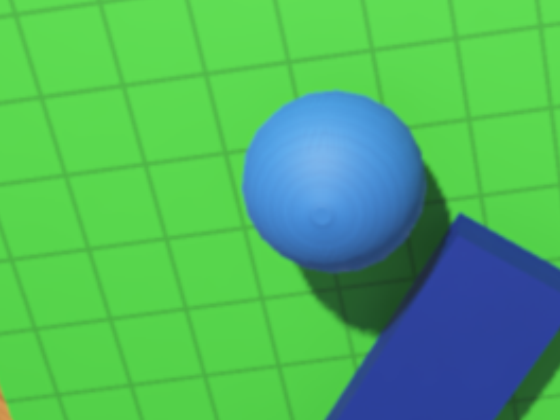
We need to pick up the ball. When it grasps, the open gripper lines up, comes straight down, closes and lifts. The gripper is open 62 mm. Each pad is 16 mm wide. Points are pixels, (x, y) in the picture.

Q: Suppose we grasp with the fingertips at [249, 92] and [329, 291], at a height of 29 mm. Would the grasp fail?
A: No
